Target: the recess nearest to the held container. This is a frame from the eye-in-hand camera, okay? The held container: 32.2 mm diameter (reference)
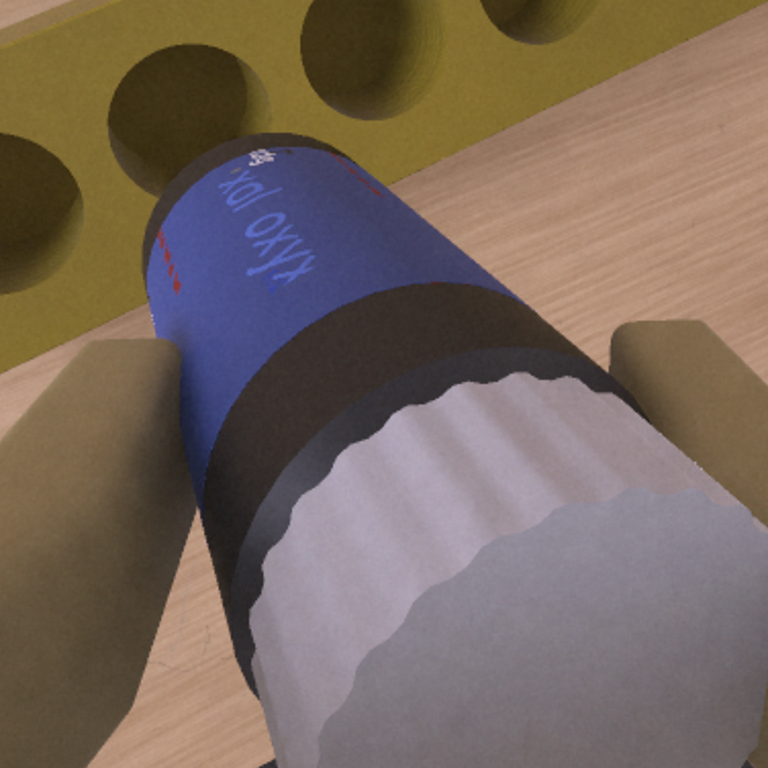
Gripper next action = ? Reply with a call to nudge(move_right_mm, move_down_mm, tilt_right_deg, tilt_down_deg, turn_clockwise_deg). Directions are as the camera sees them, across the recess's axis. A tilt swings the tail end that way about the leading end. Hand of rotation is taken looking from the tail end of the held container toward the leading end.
nudge(0.0, 0.0, -1, 0, 0)
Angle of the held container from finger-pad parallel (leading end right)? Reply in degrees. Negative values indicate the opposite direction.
-20
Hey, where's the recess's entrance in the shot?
(193, 126)
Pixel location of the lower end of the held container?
(267, 248)
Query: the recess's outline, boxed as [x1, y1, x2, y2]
[107, 43, 274, 203]
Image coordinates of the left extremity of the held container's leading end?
(157, 263)
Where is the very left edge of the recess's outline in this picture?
(108, 133)
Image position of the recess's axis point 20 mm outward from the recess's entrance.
(208, 150)
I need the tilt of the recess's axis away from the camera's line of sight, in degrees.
15°
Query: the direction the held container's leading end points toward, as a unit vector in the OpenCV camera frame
[-0.36, -0.30, 0.88]
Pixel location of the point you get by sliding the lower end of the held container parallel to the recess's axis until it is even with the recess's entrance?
(194, 126)
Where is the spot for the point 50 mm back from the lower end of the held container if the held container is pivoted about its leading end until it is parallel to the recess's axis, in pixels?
(397, 465)
